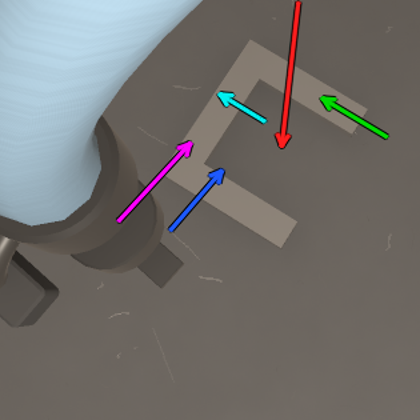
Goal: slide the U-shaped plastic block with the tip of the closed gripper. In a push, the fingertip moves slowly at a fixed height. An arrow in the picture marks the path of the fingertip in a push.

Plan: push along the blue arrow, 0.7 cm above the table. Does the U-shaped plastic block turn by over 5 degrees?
No
